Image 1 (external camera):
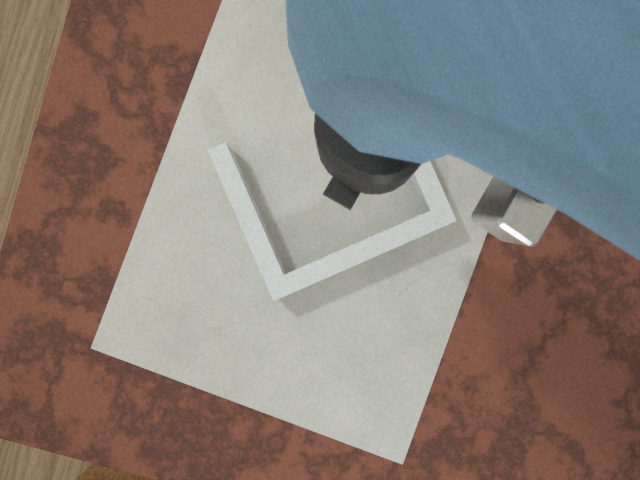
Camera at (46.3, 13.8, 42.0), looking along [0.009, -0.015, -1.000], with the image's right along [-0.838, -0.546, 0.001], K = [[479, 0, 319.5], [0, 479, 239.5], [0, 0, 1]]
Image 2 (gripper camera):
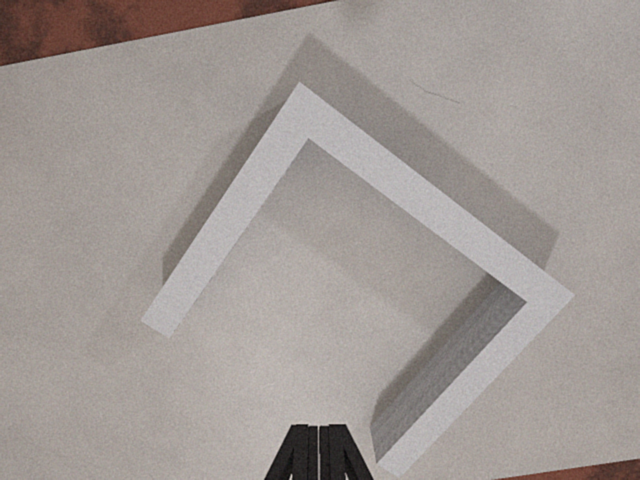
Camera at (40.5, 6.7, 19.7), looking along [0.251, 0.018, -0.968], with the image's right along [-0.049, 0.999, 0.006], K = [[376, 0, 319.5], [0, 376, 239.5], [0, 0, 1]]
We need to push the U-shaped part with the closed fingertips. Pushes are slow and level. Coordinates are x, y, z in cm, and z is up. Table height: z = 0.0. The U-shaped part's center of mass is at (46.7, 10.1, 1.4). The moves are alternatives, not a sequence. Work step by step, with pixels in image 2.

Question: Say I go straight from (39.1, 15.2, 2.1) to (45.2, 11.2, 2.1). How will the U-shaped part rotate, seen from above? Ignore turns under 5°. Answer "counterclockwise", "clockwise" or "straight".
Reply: Center of mass: (376, 268)
Path: (507, 118) to (405, 244)
Looking along the push, its line passes 0.1 cm left of the center of mass.
That leaves almost no lever to turn it.
Answer: straight

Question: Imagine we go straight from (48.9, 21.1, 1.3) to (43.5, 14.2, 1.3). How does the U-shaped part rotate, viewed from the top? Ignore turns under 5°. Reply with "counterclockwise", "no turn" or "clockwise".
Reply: Center of mass: (376, 268)
Path: (578, 315) to (464, 210)
Looking along the push, its line passes 5.0 cm right of the center of mass.
Pushing on the right turns it counterclockwise.
Answer: counterclockwise

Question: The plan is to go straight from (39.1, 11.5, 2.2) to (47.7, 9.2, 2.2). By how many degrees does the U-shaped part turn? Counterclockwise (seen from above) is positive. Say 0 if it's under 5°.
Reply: Center of mass: (376, 268)
Path: (426, 113) to (359, 291)
Looking along the push, its line passes 0.6 cm right of the center of mass.
Pushing on the right turns it counterclockwise.
Answer: 13

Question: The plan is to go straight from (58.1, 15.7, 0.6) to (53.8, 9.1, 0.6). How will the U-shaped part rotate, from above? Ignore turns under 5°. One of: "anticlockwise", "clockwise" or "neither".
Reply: Center of mass: (376, 268)
Path: (450, 445) to (347, 378)
Looking along the push, its line passes 6.5 cm left of the center of mass.
Pushing on the left turns it clockwise.
Answer: clockwise
